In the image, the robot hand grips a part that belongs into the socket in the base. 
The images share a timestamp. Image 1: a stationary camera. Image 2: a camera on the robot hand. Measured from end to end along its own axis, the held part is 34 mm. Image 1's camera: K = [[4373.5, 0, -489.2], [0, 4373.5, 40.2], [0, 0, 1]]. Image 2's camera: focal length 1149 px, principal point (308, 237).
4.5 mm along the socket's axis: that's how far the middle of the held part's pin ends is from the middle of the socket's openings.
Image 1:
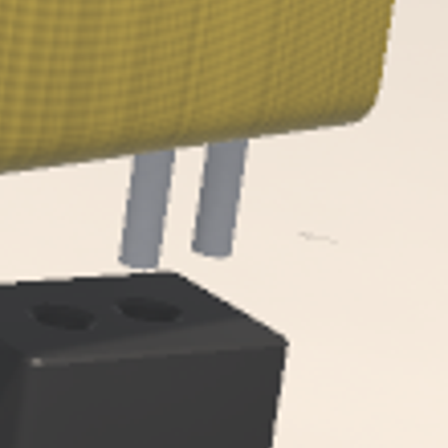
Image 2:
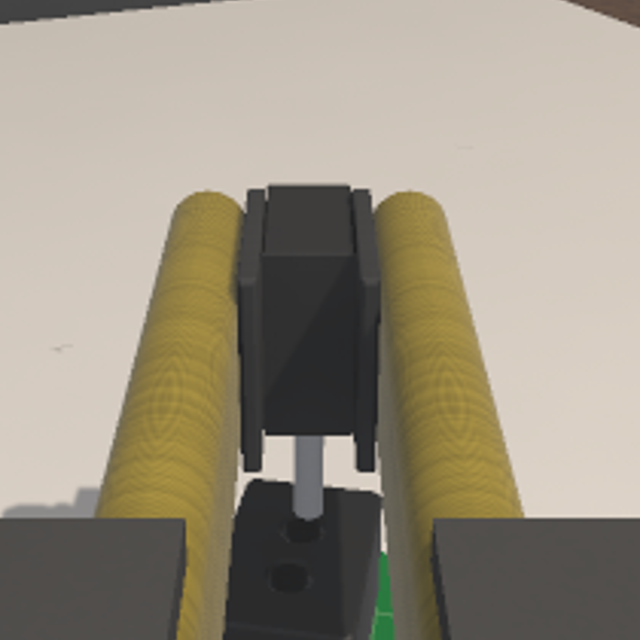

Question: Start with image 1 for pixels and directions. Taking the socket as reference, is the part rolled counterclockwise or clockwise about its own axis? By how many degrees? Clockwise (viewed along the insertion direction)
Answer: counterclockwise, 10 deg
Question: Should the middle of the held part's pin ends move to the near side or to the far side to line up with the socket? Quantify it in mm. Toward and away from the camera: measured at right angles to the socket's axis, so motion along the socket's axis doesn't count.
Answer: near side, 3 mm
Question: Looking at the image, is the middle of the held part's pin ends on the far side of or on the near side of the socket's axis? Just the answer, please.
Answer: far side
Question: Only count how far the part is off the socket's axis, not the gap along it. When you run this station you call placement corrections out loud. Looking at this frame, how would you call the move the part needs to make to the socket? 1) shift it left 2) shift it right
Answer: 1
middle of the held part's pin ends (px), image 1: (175, 257)
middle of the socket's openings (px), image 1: (105, 313)
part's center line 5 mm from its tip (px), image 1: (184, 196)
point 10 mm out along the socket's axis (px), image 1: (123, 192)
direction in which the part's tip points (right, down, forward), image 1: [-0.10, 0.96, 0.28]
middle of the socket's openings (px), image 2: (296, 550)
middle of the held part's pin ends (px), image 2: (308, 487)
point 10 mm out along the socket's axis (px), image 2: (295, 476)
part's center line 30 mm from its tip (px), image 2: (308, 249)
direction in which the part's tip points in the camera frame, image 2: [0.00, 0.90, 0.43]
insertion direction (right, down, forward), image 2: [0.00, 0.90, 0.43]
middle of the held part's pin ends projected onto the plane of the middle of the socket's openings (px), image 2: (308, 519)
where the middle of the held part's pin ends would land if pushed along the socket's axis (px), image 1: (167, 310)
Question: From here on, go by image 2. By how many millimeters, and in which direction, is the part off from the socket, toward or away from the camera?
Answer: 5 mm away from the camera
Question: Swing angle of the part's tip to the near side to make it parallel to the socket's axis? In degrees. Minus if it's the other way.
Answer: 0
